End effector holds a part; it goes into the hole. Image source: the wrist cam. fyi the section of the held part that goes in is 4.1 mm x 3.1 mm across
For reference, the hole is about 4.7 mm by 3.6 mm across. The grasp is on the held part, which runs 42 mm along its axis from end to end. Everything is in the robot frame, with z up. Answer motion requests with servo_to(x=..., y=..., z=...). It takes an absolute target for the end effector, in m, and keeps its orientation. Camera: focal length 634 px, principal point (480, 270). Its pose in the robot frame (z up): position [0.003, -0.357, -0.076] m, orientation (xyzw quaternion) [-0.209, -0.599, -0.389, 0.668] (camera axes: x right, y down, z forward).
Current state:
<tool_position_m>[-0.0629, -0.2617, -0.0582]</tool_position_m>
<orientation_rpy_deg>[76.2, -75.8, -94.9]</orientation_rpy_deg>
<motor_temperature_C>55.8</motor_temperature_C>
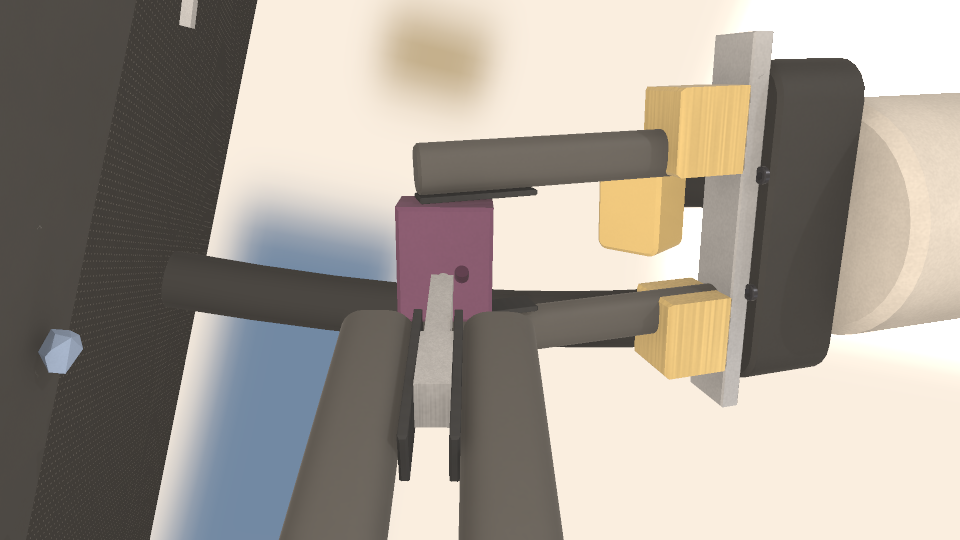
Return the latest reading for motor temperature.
55.8 C

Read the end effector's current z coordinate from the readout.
-0.0582

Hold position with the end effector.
servo_to(x=-0.0629, y=-0.2617, z=-0.0582)
